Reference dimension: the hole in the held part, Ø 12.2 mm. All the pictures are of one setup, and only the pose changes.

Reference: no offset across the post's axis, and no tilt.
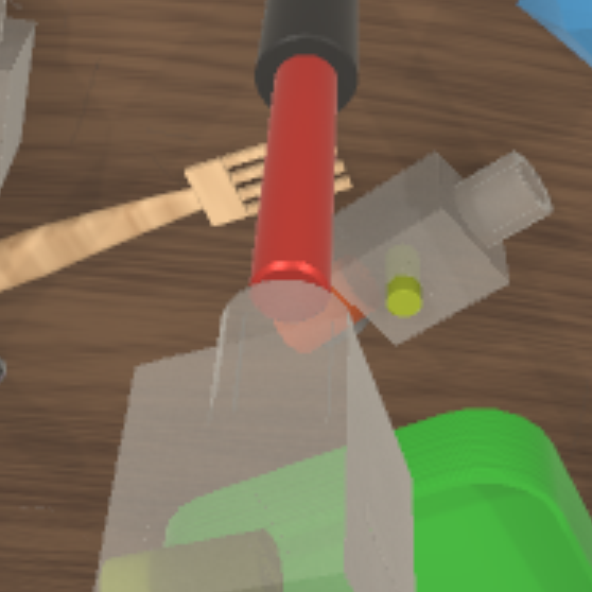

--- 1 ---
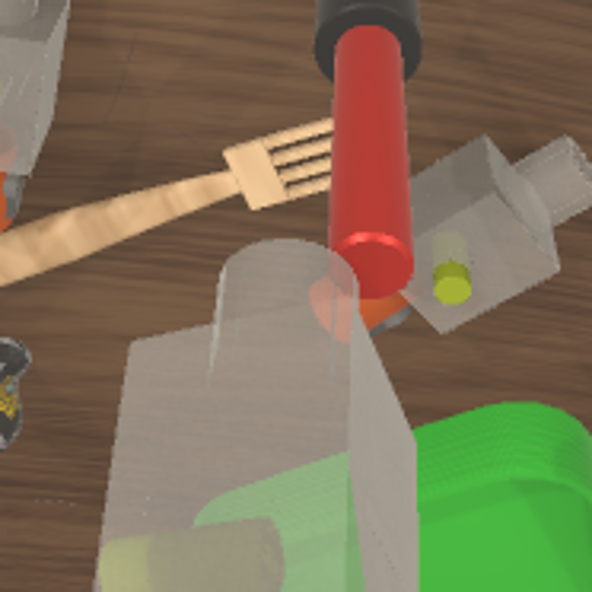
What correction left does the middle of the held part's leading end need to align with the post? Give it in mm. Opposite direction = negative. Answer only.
-10.5
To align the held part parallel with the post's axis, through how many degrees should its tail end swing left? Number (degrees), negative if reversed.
-0.1
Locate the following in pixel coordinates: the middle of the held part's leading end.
(288, 285)
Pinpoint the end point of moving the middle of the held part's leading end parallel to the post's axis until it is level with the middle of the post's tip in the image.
(289, 273)

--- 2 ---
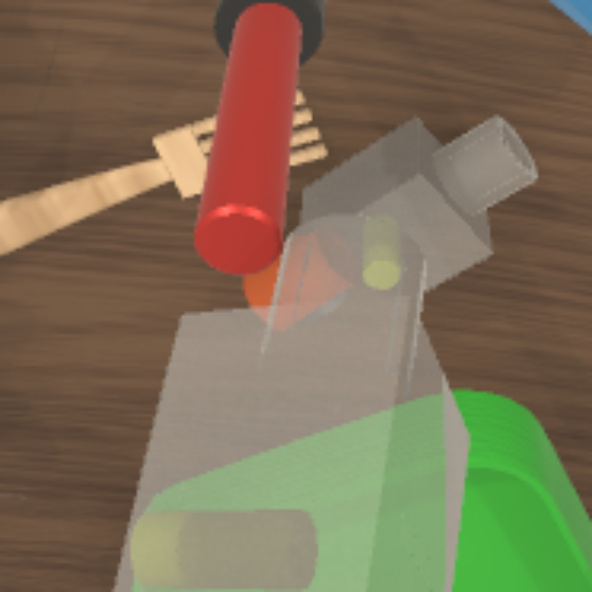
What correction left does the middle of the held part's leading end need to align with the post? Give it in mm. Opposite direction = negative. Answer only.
+14.7
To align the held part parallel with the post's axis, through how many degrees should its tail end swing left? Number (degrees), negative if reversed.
-6.3
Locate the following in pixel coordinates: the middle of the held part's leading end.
(355, 259)
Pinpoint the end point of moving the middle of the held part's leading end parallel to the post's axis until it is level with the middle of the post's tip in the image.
(355, 242)

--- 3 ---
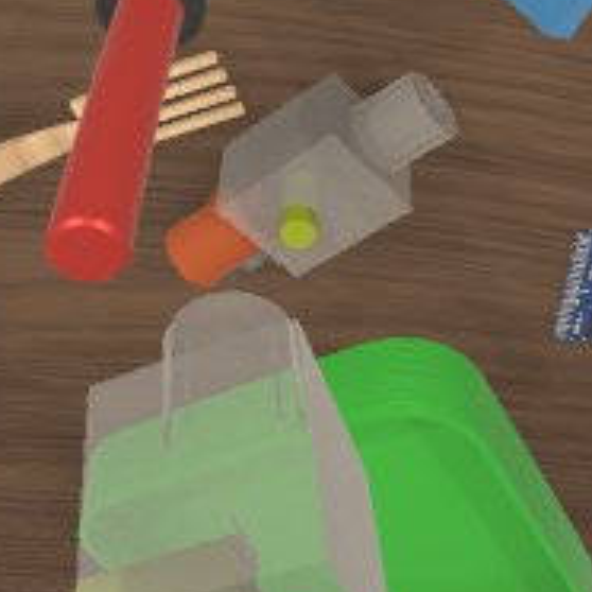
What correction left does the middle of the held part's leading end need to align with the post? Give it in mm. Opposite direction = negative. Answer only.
+20.5
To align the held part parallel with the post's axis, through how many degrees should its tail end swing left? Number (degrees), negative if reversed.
+5.0
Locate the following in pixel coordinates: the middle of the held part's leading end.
(229, 342)
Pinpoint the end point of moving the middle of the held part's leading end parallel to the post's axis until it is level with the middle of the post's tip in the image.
(230, 332)
